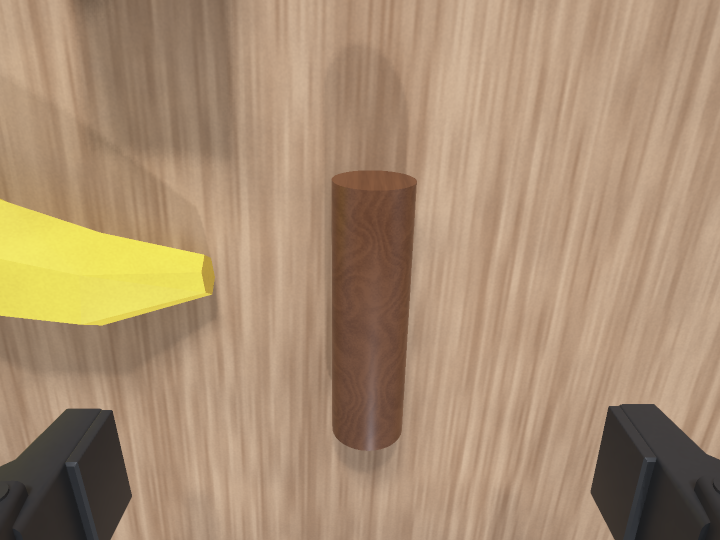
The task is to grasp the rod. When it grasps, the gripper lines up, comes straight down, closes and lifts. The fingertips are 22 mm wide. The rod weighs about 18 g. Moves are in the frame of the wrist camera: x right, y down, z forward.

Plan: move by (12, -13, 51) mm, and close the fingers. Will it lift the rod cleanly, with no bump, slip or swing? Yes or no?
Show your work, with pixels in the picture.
Open fingertips: (239, 350) and (560, 348)
Their height above the table: 11 mm
Way in: clear.
The fingers overlap it by 11 mm from their tips.
Width at the pads: 23 mm
Once gripped, the pads press on it head-on.
Weight: about 18 g
Center of mass: (370, 315), 11 mm horizontally from the middle of where it's gripped
The pads can hold that.
Answer: Yes

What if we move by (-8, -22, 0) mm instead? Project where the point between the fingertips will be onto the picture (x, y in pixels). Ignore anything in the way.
(318, 339)

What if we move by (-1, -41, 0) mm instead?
(353, 246)

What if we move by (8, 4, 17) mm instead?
(396, 442)

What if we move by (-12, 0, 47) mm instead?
(317, 395)

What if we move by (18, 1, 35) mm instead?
(429, 412)

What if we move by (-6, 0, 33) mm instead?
(338, 409)

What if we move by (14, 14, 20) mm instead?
(420, 484)

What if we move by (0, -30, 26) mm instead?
(360, 297)
